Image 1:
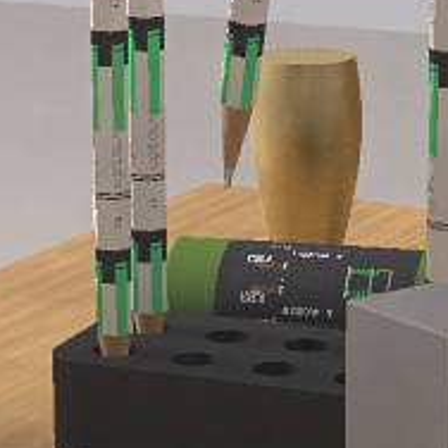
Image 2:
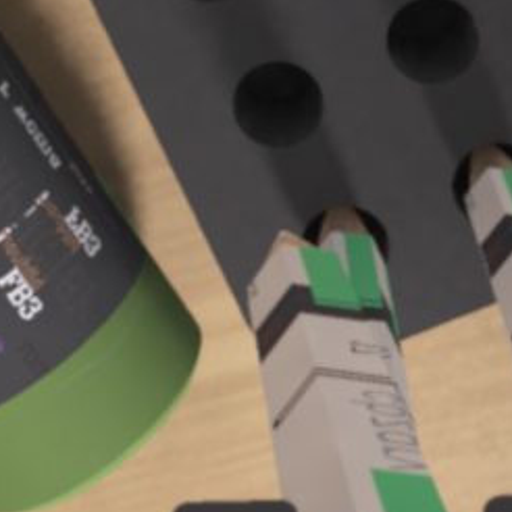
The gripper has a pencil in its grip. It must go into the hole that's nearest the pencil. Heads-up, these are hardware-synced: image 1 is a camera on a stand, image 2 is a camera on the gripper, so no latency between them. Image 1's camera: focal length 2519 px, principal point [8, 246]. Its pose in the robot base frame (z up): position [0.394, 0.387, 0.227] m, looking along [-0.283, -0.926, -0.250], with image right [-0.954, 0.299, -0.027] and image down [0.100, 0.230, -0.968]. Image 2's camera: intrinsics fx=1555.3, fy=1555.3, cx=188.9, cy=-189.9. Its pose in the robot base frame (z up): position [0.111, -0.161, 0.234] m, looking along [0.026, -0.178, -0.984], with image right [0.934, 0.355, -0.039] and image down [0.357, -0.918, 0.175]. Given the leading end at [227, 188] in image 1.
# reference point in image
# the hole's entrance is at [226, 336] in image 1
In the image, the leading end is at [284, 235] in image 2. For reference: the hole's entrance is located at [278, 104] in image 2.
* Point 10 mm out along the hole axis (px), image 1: [226, 301]
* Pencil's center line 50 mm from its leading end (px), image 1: [248, 15]
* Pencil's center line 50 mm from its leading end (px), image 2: [326, 378]
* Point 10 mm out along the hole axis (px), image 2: [279, 131]
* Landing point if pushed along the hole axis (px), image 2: [278, 101]
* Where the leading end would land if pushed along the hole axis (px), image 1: [228, 336]
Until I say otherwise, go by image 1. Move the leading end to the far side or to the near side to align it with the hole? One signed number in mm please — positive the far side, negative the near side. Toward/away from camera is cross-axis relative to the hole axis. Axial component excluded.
0.3
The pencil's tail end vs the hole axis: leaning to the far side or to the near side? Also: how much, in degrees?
Near side, 11°
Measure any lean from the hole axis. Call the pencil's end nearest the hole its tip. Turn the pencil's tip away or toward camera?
toward
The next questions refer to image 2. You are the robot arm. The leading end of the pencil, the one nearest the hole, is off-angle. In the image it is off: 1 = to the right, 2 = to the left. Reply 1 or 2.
2
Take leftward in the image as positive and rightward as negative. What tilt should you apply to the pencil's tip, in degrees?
-3°
